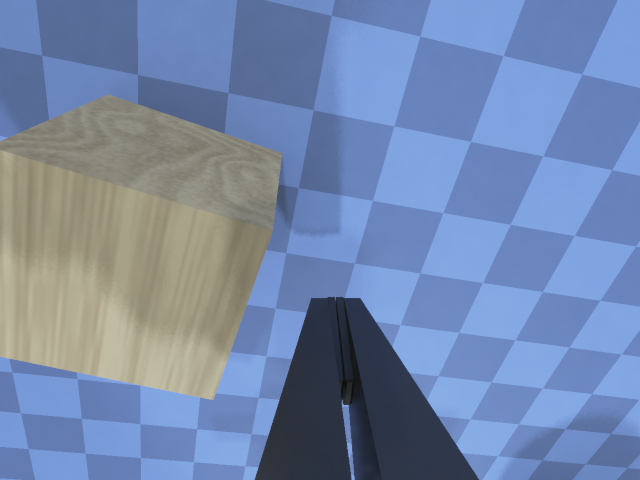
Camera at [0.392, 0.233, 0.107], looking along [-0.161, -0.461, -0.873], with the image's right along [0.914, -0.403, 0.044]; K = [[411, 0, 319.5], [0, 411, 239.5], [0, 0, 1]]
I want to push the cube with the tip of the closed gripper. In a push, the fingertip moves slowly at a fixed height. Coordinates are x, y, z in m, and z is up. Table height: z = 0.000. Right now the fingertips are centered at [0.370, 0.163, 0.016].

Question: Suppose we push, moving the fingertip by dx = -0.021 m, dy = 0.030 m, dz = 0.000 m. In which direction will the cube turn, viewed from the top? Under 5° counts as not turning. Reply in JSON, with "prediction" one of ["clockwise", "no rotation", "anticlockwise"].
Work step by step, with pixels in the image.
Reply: The push goes from [334, 307] to [215, 251].
In the image, it goes mostly left.
The center of mass is at [158, 239]. Projected to the push's height, it's at [165, 226].
The push's line passes through the center of mass.
Pushing left, through the center of mass, slides it with almost no turn.
Answer: {"prediction": "no rotation"}
